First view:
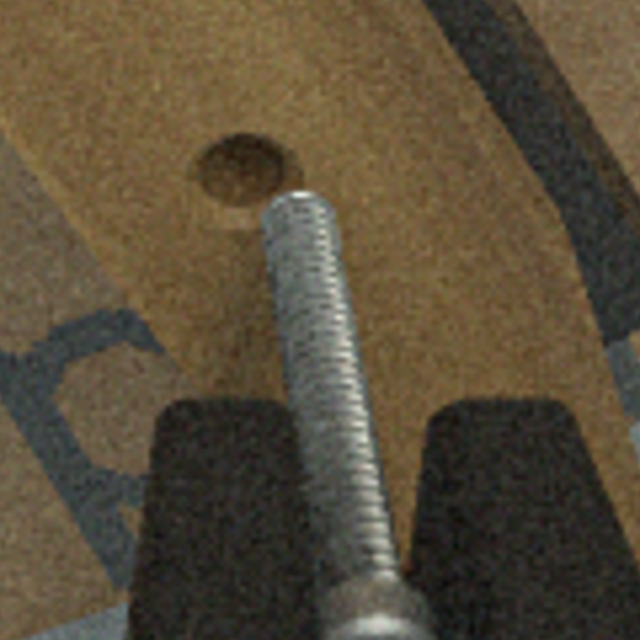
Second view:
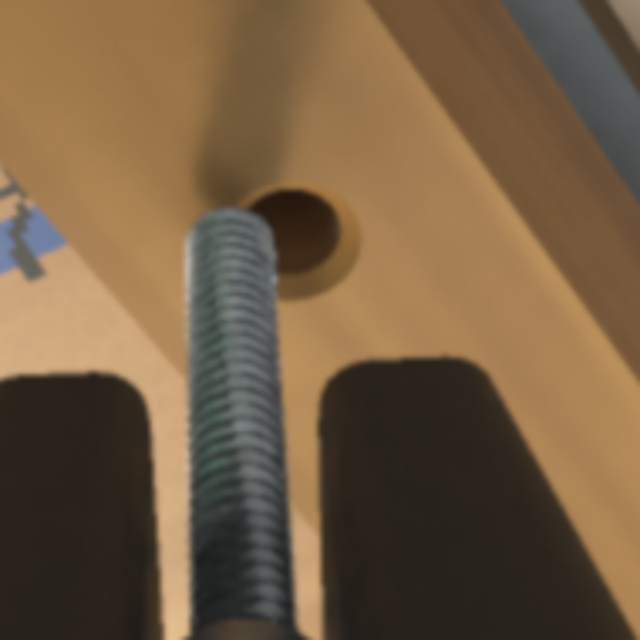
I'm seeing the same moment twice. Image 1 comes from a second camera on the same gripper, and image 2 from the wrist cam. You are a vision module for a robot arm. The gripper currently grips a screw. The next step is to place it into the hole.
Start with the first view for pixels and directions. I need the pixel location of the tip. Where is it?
[297, 218]

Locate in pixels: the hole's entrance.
[243, 181]

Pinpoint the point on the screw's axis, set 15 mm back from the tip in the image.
[330, 413]

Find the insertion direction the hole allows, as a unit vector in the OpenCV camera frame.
[0.00, -0.45, 0.89]

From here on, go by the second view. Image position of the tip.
[229, 242]

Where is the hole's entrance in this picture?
[290, 242]

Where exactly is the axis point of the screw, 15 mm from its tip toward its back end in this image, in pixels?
[236, 446]

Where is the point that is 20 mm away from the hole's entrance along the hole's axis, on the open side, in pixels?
[312, 524]

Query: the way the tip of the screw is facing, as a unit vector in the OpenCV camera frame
[0.01, -0.59, 0.81]

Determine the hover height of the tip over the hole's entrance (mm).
2 mm

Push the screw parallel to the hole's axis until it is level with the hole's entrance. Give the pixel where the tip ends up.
[228, 222]

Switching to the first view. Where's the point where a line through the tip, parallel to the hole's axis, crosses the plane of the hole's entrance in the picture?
[294, 199]

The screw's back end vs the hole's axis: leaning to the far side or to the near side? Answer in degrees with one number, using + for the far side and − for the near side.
0.5

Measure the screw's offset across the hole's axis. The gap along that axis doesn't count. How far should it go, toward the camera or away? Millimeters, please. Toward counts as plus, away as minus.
+2 mm

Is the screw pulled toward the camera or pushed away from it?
pushed

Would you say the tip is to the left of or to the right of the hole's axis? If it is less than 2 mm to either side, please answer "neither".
right

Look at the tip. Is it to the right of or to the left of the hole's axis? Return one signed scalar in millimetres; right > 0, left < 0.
3
